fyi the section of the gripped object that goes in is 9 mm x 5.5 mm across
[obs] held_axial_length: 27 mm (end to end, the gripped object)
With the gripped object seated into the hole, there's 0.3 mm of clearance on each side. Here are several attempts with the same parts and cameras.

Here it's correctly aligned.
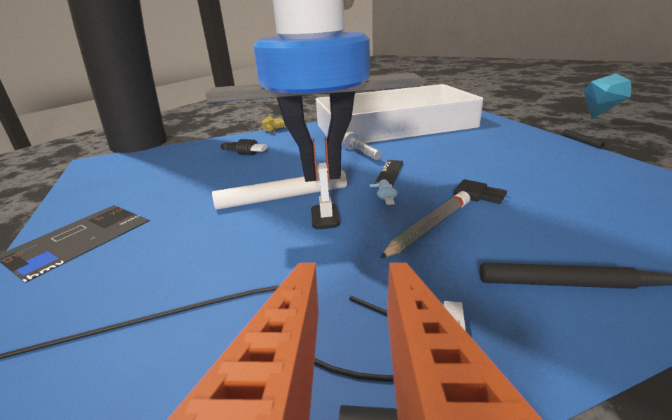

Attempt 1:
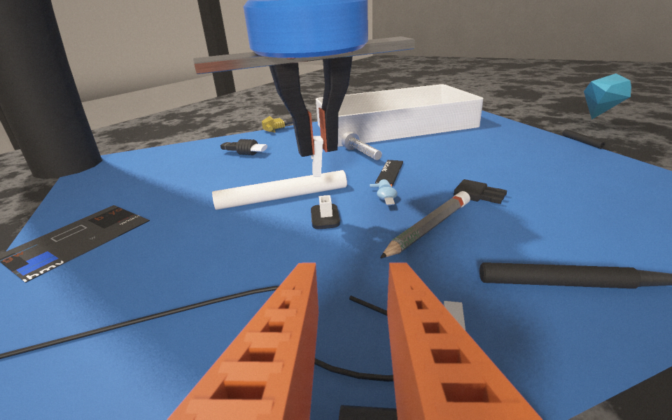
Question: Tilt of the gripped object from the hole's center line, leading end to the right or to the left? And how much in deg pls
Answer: left, 7°
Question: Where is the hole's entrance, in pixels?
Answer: (325, 199)

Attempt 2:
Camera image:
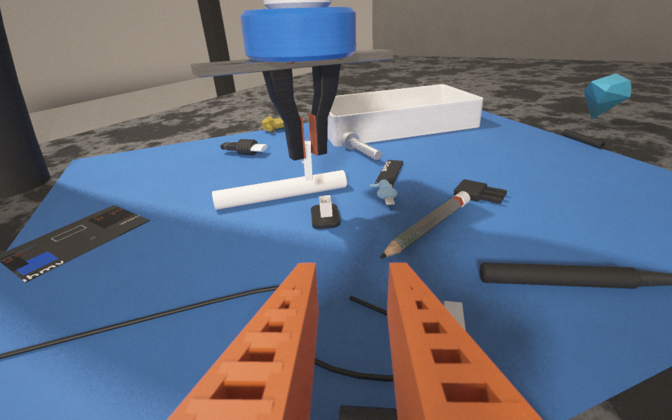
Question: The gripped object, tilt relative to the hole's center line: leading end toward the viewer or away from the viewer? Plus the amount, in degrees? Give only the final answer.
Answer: toward, 2°
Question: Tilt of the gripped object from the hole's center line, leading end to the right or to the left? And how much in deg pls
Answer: left, 2°
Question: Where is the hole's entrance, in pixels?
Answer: (325, 199)

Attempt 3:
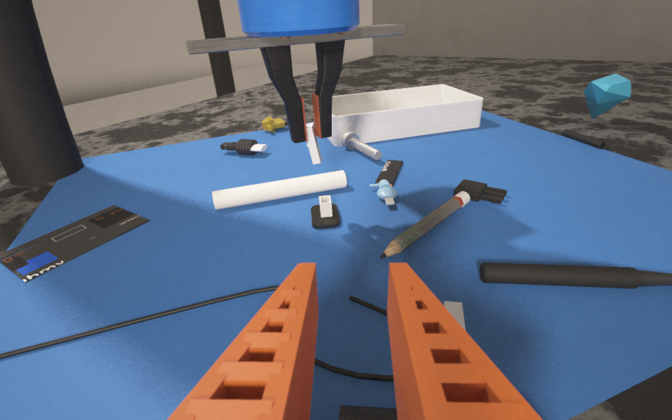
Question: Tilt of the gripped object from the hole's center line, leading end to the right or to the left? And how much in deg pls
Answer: right, 9°
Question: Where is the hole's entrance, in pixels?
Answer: (325, 199)

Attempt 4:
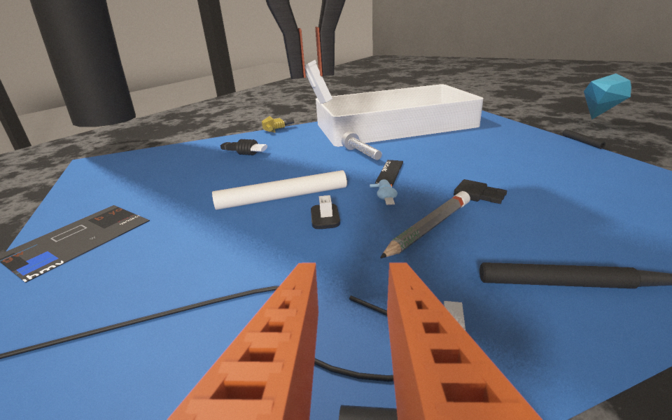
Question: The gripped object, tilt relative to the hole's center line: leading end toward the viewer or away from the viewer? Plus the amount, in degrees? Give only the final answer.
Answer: toward, 6°
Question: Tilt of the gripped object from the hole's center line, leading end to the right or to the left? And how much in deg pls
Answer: right, 22°
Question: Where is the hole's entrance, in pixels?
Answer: (325, 199)

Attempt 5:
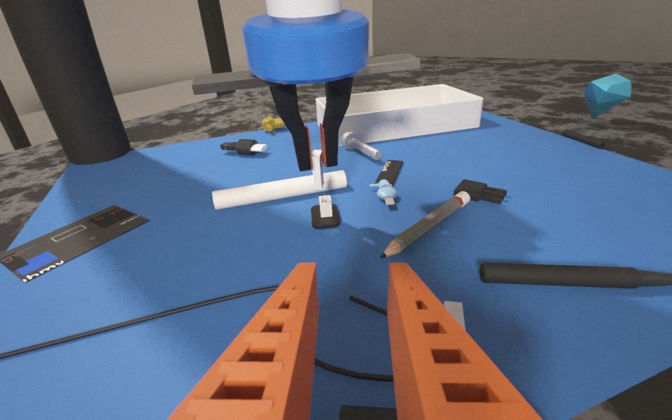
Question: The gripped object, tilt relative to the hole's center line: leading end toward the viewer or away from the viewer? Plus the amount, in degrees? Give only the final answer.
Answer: away, 7°
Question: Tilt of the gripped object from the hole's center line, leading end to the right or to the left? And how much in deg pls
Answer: 0°
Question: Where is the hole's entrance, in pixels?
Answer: (325, 199)

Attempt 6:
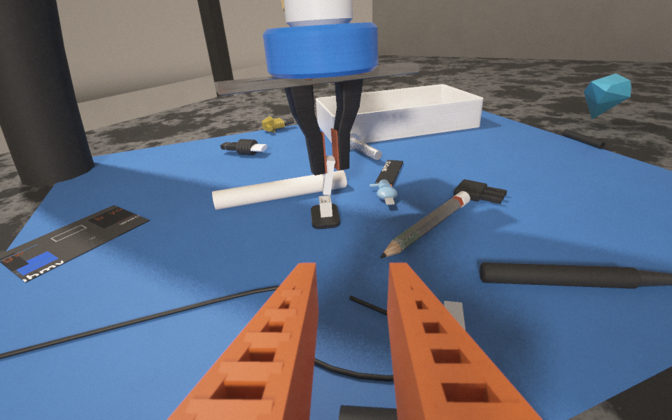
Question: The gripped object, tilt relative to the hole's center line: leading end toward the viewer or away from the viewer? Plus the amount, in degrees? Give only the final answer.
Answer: 0°
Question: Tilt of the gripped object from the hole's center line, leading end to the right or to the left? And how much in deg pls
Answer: left, 10°
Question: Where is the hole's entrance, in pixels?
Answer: (325, 199)

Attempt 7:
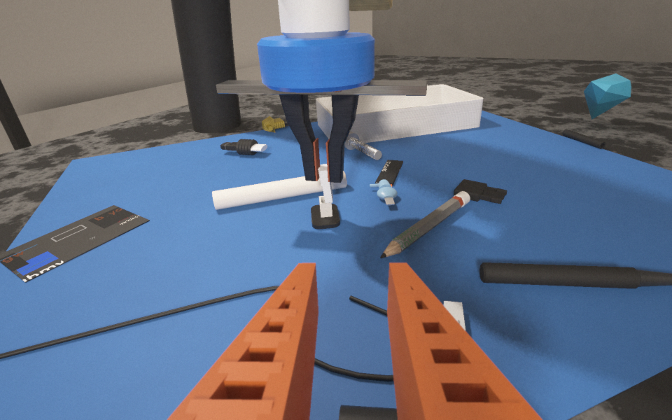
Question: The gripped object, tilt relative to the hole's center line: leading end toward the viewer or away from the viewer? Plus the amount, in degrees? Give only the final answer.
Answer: away, 3°
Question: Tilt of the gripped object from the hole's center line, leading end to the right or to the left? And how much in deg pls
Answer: right, 4°
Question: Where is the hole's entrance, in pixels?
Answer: (325, 199)
